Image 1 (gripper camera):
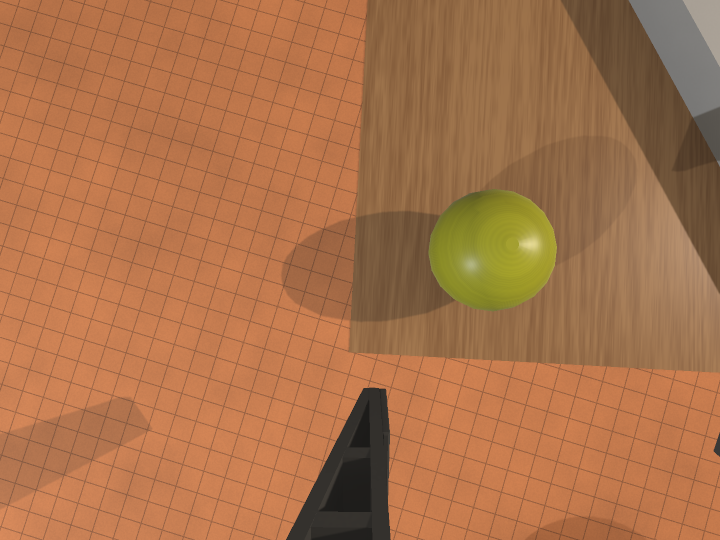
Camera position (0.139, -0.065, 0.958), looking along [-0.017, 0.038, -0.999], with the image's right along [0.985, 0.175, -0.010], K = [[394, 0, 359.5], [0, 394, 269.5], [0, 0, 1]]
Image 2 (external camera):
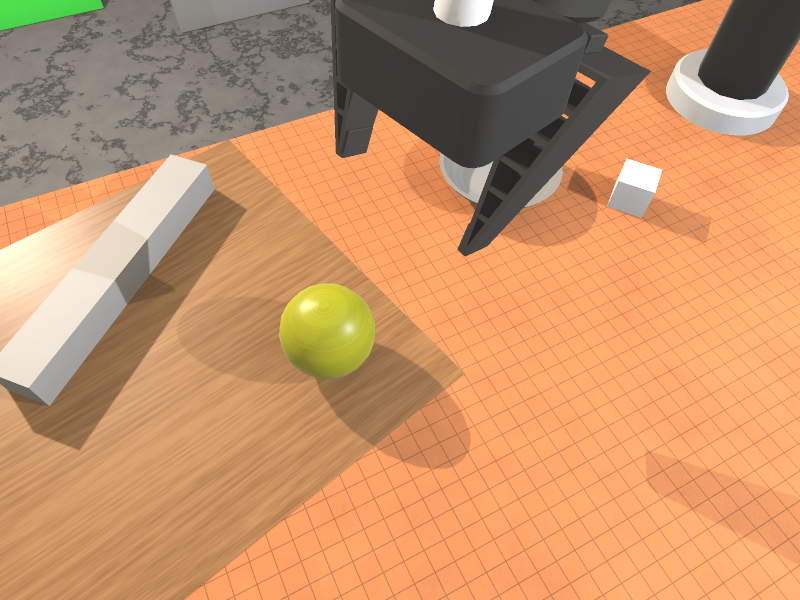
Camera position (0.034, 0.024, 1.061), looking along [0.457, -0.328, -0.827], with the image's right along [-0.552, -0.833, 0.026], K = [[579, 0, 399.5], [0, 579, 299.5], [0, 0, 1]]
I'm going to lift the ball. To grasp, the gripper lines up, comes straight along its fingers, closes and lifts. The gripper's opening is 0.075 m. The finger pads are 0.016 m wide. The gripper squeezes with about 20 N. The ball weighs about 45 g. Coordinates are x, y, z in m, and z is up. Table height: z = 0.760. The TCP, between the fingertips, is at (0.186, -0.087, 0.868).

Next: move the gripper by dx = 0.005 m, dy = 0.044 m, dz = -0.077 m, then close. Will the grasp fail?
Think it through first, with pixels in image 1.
Open fingertips: (405, 257) and (583, 258)
Their height above the table: 0.032 m
Way in: clear.
The fingers overlap it by 0.020 m from their tips.
Width at the pads: 0.049 m
Once gripped, the pads press on it about 10° from head-on.
Weight: about 45 g
Center of mass: (489, 250)
The pads can hold that.
Answer: No.

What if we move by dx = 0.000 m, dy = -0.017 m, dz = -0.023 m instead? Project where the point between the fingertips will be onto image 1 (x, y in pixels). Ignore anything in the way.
(503, 453)

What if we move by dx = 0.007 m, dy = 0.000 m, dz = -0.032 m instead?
(525, 388)
